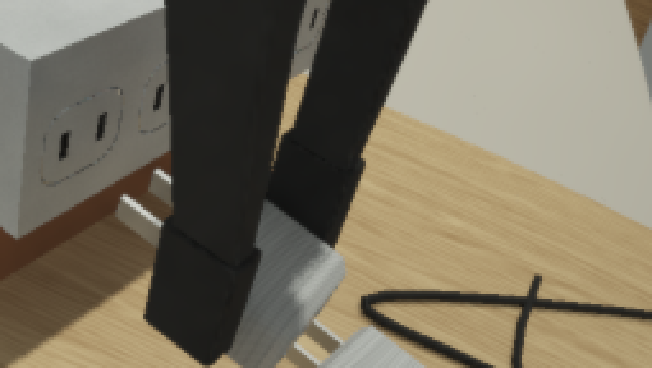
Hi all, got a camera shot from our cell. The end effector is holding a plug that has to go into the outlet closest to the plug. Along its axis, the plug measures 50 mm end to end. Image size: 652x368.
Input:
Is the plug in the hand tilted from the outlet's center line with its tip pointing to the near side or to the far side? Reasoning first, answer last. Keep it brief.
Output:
Tip at (136, 191)
30 mm back along its center line: (239, 269)
If it were straight, that would be at (238, 262)
The difference has a component of 6.6 px to the far side
At about 1.38 px/mm, that's 6.6 / 1.38 = 4.8 mm
Its rear end leans asin(4.8 / 30) = 9° that way, so its tip points to the near side
So: Near side

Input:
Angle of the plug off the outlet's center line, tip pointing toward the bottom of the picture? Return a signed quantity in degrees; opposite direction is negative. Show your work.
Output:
Tip at (136, 191)
30 mm back along its center line: (239, 269)
If it were straight, that would be at (238, 262)
The difference has a component of 5.8 px toward the bottom of the picture
At about 4.58 px/mm, that's 5.8 / 4.58 = 1.3 mm
Its rear end leans asin(1.3 / 30) = 2° that way, so its tip points toward the top of the picture
So: -2

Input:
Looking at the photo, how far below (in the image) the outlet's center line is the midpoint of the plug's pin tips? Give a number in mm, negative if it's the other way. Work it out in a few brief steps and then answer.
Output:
Tip at (136, 191), outlet at (83, 136)
Gap along the axis ≈ 17.6 mm
Pushed straight in, it lands at (81, 154)
Its miss has a component of 16.3 px toward the bottom of the picture
Scale that way ≈ 4.17 px/mm
Offset = 16.3 / 4.17 = 3.9 mm
So: +3.9

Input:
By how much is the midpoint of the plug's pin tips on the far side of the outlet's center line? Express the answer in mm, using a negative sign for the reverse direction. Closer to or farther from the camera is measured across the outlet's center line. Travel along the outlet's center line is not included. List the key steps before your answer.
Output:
Tip at (136, 191), outlet at (83, 136)
Gap along the axis ≈ 17.6 mm
Pushed straight in, it lands at (81, 154)
Its miss has a component of 8.9 px to the far side
Scale that way ≈ 2.16 px/mm
Offset = 8.9 / 2.16 = 4.1 mm
So: +4.1

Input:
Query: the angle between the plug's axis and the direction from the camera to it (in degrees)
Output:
73

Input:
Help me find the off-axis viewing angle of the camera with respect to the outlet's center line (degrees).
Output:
59
